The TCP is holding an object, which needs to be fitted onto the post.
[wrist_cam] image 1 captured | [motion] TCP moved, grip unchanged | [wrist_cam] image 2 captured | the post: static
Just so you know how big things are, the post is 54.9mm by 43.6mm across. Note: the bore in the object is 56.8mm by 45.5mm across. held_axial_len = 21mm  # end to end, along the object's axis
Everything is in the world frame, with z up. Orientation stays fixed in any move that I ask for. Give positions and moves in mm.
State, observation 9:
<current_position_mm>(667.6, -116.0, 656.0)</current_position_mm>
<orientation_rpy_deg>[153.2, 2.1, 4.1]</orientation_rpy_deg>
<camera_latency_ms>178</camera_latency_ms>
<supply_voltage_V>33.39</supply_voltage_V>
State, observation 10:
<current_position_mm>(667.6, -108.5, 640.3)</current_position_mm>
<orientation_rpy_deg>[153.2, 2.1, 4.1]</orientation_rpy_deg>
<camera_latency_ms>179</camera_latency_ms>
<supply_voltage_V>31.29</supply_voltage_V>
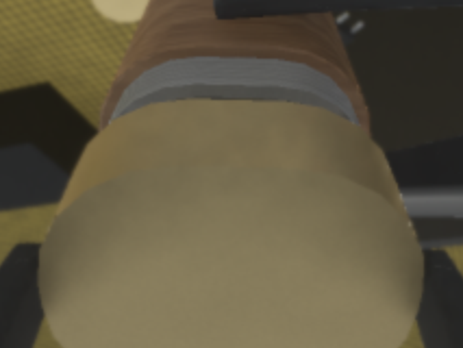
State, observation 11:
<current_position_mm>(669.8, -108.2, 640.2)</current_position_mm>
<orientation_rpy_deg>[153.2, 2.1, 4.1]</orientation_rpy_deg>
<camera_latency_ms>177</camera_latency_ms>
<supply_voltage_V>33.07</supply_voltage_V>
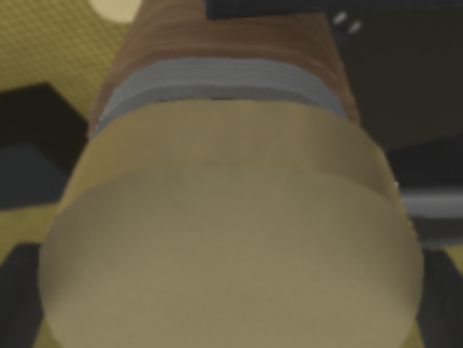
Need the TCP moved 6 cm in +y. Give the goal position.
(669.8, -48.2, 640.2)

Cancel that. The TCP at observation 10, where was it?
(667.6, -108.5, 640.3)

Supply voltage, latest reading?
33.07 V
